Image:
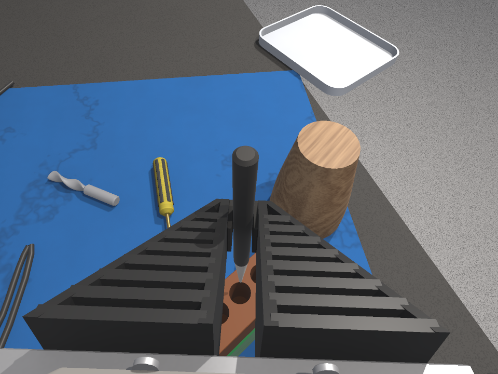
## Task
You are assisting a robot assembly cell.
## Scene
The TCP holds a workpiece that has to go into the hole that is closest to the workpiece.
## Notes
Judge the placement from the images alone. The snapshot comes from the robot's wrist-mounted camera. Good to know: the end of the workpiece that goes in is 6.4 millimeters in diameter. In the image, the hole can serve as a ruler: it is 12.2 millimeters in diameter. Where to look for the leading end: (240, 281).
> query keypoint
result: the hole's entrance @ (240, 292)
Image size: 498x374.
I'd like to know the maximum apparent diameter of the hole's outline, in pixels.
22
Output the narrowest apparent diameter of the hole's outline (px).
22
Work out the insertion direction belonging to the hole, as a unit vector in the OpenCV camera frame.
[-0.04, 0.55, 0.83]
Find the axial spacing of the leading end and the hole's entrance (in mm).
17.6
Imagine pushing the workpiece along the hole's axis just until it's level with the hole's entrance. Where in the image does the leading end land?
(240, 290)
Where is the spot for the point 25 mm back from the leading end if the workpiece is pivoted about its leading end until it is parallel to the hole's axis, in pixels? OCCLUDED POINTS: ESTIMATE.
(241, 264)
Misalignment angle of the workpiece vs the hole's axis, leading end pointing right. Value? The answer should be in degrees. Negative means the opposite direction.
0.1
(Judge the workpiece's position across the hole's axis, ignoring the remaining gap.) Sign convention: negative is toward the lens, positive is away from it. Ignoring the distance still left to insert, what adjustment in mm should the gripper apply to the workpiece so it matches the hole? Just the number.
-1.1
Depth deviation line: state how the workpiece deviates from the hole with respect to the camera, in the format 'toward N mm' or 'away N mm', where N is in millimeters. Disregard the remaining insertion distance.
away 1.1 mm
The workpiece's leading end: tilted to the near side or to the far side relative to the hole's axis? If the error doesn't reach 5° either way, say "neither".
neither
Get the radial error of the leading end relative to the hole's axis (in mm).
1.1
